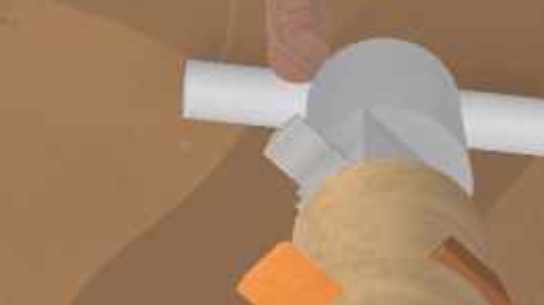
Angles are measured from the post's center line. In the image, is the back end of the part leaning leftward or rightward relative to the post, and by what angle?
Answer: Leftward, 3°
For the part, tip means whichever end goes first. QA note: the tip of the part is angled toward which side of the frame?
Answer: Right
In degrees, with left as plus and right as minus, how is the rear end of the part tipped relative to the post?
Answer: +3°
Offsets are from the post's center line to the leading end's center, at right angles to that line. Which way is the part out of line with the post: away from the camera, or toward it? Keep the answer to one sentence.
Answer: It is out of line away from the camera.
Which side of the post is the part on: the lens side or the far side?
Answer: the far side
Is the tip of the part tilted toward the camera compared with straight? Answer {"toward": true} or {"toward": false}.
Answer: {"toward": false}
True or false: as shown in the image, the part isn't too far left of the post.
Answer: True
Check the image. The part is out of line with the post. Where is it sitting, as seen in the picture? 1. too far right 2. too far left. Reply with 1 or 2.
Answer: 1
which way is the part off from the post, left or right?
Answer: right
